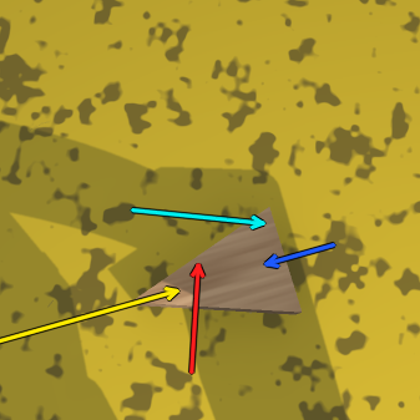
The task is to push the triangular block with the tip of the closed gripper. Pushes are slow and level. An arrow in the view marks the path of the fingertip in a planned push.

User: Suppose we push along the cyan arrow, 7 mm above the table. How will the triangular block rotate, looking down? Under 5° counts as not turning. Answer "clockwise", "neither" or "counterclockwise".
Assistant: clockwise
